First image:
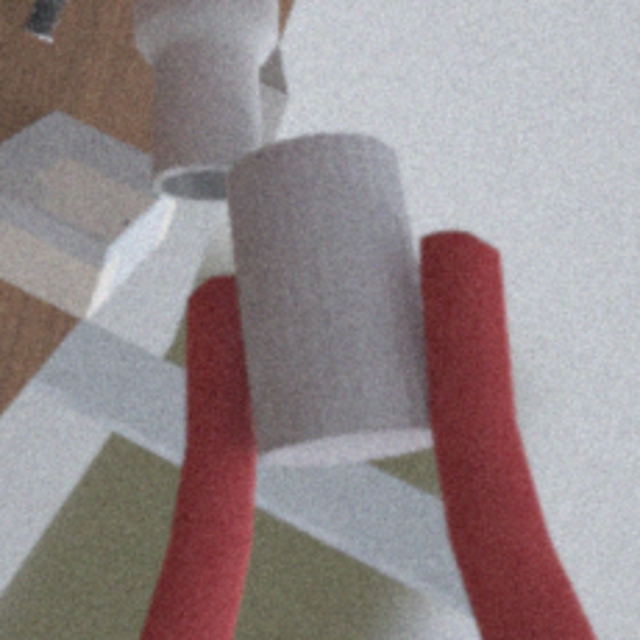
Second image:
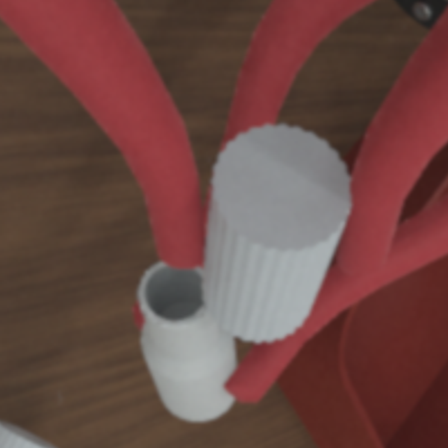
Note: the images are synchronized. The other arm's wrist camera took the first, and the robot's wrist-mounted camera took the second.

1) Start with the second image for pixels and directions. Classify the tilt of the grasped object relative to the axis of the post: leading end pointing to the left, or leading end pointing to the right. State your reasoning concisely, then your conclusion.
Leading end at (257, 290)
30 mm back along its center line: (282, 187)
If it were straight, that would be at (253, 185)
The difference has a component of 28.7 px to the right
At about 7.52 px/mm, that's 28.7 / 7.52 = 3.8 mm
Its tail end leans asin(3.8 / 30) = 7° that way, so its leading end points to the left
Final answer: Left
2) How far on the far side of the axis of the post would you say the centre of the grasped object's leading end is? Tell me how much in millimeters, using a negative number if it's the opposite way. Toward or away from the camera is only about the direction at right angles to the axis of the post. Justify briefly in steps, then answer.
The second image: leading end at (257, 290), post at (175, 292)
The first image: leading end at (310, 172), post at (205, 186)
Let g be the gap along the axis, d the offset away from the second image's camera, and s the offset to the right in the second image
s ≈ 13.8 mm
In the second image it looks -2.7 mm out along the axis: 0.46 g + 0.88 d - 0.09 s = -2.7
In the first image it looks -1.5 mm out along the axis: 0.94 g - 0.24 d - 0.24 s = -1.5
Solving: g = 1.3 mm, d = -2.4 mm
Final answer: -2.4
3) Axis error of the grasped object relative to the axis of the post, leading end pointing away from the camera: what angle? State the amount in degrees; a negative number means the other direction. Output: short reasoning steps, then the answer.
Leading end at (257, 290)
30 mm back along its center line: (282, 187)
If it were straight, that would be at (253, 185)
The difference has a component of 4.8 px nearer to the camera
At about 6.75 px/mm, that's 4.8 / 6.75 = 0.7 mm
Its tail end leans asin(0.7 / 30) = 1° that way, so its leading end points further from the camera
Final answer: +1
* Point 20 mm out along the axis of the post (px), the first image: (205, 355)
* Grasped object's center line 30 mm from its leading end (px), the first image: (353, 448)
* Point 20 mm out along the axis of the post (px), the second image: (159, 229)
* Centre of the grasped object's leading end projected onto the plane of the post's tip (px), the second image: (257, 293)
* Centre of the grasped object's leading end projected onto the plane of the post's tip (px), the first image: (310, 160)
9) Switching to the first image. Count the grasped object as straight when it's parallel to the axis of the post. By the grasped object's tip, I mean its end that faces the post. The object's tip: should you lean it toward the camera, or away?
toward
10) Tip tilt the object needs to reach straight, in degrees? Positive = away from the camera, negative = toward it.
-4°
